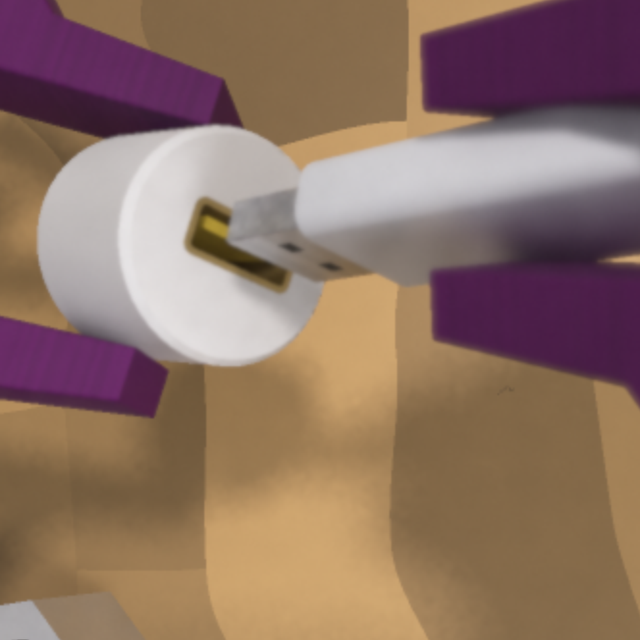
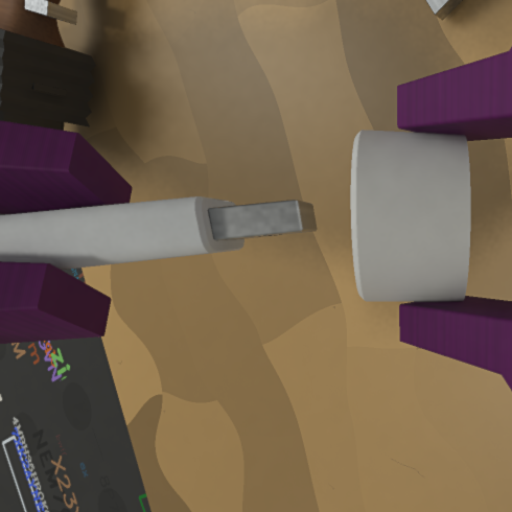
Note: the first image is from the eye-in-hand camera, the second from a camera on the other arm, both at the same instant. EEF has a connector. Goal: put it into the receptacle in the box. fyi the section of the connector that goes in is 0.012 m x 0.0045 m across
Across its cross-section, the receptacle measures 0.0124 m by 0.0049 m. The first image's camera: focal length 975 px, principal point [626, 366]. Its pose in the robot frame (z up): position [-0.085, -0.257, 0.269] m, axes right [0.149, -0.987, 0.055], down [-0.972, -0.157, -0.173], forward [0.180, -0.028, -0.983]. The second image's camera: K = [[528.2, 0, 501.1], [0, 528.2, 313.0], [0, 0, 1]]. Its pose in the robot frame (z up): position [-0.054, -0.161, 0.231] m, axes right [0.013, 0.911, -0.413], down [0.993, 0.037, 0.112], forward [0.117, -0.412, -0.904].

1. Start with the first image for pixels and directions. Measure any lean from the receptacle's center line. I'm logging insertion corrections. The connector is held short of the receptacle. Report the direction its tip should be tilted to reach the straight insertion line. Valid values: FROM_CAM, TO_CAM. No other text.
FROM_CAM
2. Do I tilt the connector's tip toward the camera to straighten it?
No.
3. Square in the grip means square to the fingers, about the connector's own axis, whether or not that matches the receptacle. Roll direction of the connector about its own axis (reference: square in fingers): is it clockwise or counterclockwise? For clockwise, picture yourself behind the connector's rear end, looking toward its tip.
clockwise
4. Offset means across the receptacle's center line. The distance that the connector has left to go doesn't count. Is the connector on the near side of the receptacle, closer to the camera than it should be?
Yes
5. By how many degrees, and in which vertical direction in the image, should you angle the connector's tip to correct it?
6.9° up
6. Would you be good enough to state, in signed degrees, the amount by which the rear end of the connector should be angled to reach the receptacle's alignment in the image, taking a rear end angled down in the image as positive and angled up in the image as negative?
+6.9°
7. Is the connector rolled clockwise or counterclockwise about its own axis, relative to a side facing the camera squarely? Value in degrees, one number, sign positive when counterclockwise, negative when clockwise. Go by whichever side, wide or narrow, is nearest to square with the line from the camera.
-30.2
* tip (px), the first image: [276, 243]
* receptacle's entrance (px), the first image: [244, 247]
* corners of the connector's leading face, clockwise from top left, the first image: [233, 200], [323, 245], [316, 283], [224, 242]
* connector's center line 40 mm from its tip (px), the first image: [604, 183]
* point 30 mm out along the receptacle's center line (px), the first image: [449, 245]
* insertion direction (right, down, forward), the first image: [-0.85, -0.06, 0.53]
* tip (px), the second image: [308, 216]
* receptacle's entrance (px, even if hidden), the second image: [360, 220]
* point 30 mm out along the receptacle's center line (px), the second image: [152, 215]
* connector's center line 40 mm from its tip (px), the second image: [16, 246]
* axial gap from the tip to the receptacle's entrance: 7.6 mm
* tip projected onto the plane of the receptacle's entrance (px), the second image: [359, 217]
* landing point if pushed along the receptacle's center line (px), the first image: [230, 244]
